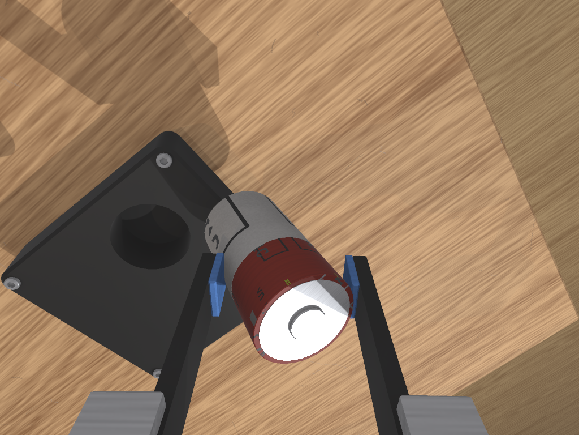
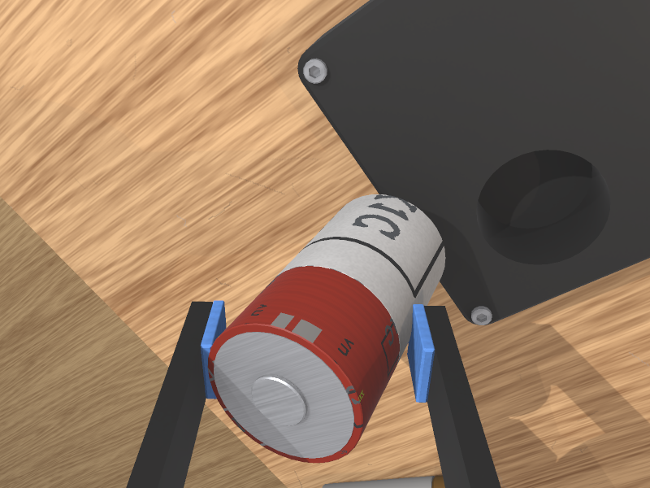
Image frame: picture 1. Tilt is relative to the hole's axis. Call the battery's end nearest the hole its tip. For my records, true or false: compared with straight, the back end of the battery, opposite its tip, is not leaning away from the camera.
True
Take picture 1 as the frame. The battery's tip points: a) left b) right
a
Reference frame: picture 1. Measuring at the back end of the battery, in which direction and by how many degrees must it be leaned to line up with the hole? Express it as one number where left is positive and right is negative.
+13.4°
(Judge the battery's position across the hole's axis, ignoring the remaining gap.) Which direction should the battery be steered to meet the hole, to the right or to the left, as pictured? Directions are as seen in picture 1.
It should be steered to the left.
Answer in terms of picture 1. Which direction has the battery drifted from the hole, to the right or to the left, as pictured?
It has drifted to the right.
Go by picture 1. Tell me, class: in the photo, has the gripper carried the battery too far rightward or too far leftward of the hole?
It has carried it too far rightward.
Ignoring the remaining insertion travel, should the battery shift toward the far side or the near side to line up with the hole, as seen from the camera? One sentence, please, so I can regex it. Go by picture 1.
It should shift toward the far side.
